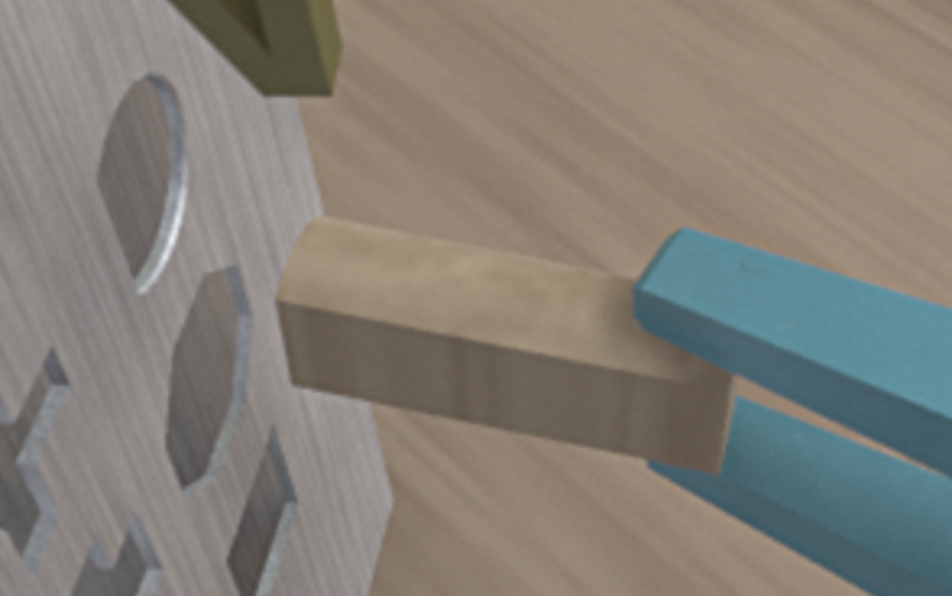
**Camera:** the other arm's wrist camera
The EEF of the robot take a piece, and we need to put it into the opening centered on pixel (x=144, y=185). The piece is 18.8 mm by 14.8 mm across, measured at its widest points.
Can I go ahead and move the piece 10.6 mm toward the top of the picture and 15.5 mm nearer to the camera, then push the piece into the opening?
Not yet. Tilt the piece's back end 6° toward the top of the picture, pivoting on its tip. Then make that move, and push it straight in.
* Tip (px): (302, 303)
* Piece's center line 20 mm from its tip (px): (483, 340)
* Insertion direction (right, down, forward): [-0.99, -0.08, 0.08]
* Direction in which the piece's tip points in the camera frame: [-0.98, -0.18, 0.09]
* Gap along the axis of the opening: 12.5 mm
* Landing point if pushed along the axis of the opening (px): (187, 293)
